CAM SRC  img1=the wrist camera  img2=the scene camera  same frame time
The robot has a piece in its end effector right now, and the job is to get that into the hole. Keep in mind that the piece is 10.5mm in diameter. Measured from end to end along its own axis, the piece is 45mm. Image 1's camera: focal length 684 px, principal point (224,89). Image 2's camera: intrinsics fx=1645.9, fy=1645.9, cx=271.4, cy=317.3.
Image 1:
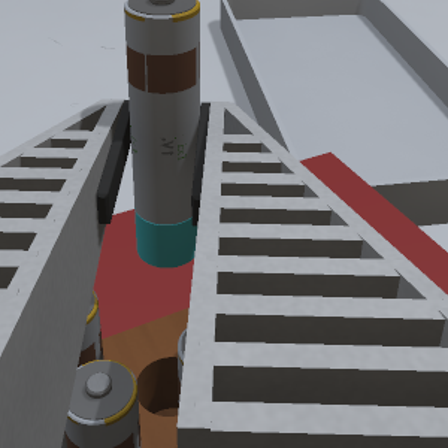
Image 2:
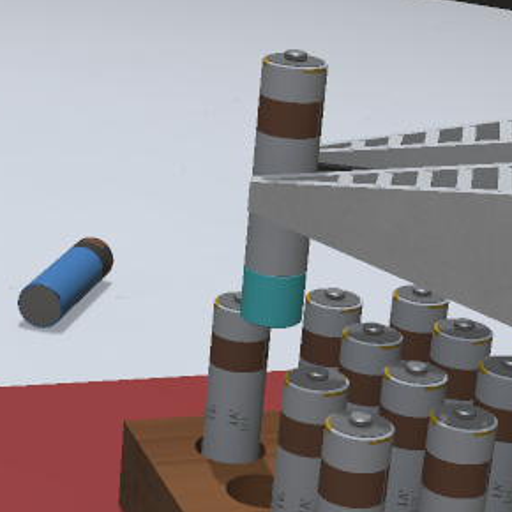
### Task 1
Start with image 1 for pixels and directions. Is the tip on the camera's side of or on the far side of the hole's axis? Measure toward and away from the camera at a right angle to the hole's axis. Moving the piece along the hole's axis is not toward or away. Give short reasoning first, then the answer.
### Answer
Image 1: tip at (168,248), hole at (170,385)
Image 2: tip at (270,318), hole at (263,490)
Let g be the gap along the axis, d the offset away from image 1's camera, and s the offset to the right in image 1
s ≈ 0.4 mm
In image 1 it looks 21.2 mm out along the axis: 0.62 g + 0.78 d = 21.2
In image 2 it looks 28.8 mm out along the axis: 0.9 g - 0.01 d + 0.44 s = 28.8
Solving: g = 31.8 mm, d = 1.9 mm
So: Far side
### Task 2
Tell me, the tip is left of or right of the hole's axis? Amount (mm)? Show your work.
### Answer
Tip at (168,248), hole at (170,385)
Gap along the axis ≈ 32.0 mm
Pushed straight in, it lands at (172,378)
Its miss has a component of 1.9 px right
Scale that way ≈ 5.31 px/mm
Offset = 1.9 / 5.31 = 0.4 mm
So: 0.4 mm right
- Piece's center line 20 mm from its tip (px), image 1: (165,148)
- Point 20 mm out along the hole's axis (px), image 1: (168,307)
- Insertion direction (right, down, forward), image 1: [-0.02, 0.88, 0.47]
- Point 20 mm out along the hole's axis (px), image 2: (273,385)
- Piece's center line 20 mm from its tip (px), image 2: (281,204)
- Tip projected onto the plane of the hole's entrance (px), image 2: (254,488)
